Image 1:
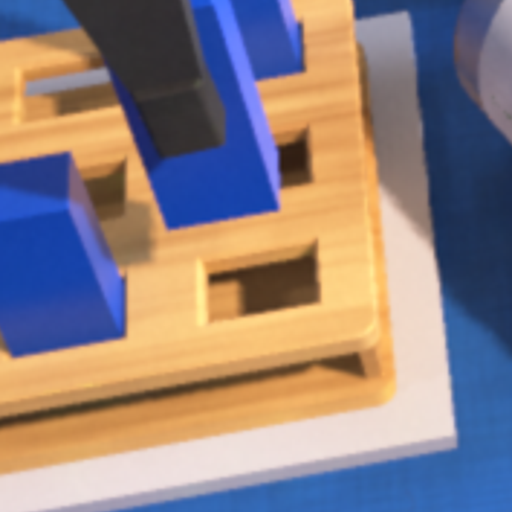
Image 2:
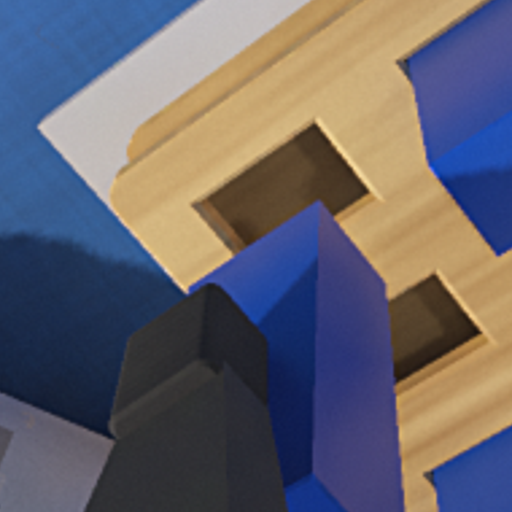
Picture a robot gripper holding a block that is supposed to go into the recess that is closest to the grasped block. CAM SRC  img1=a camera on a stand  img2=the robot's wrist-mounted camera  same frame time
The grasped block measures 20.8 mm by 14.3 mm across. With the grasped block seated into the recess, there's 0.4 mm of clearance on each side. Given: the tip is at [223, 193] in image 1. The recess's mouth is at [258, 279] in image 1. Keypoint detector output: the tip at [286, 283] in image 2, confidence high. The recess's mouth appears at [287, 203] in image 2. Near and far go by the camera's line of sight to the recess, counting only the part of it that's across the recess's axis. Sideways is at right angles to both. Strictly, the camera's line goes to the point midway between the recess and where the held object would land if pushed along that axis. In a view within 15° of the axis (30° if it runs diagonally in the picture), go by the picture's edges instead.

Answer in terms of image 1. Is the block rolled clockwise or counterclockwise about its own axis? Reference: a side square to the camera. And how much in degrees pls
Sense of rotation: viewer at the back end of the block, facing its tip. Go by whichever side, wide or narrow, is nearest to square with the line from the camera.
Clockwise, 12.5°
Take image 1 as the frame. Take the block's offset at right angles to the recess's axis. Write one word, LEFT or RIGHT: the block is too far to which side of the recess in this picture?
LEFT
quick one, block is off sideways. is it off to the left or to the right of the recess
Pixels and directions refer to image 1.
to the left
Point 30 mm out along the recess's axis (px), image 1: [223, 176]
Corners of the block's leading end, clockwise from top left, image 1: [166, 174], [277, 154], [280, 212], [167, 232]
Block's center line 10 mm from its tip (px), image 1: [210, 157]
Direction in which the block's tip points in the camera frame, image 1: [0.10, 0.69, 0.71]
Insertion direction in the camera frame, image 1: [0.10, 0.69, 0.71]
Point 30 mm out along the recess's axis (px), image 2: [278, 304]
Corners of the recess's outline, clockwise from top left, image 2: [198, 205], [315, 123], [377, 201], [260, 277]
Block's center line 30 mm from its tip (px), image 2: [276, 421]
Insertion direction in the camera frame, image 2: [0.05, -0.43, 0.90]
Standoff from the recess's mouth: 25.5 mm
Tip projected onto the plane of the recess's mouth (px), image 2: [292, 199]
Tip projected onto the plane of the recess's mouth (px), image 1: [253, 280]
